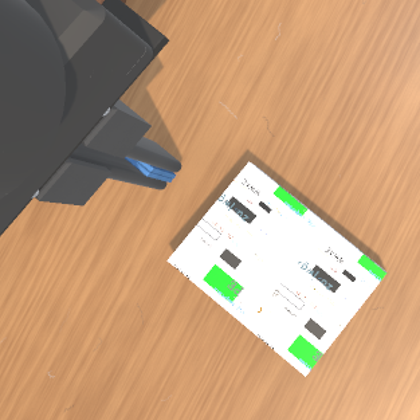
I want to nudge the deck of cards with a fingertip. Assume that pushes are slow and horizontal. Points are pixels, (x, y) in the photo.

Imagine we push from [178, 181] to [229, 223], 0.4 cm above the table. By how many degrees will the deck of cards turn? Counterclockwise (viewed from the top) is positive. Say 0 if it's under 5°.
0
